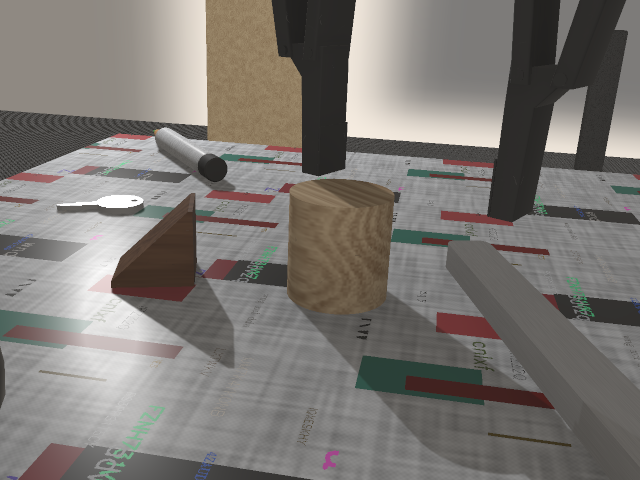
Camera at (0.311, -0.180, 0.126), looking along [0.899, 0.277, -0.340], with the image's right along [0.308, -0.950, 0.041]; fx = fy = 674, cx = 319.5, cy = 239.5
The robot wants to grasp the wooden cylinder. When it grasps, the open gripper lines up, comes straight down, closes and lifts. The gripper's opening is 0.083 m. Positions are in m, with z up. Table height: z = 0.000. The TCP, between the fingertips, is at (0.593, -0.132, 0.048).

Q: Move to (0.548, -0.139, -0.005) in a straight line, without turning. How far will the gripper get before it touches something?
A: About 0.003 m
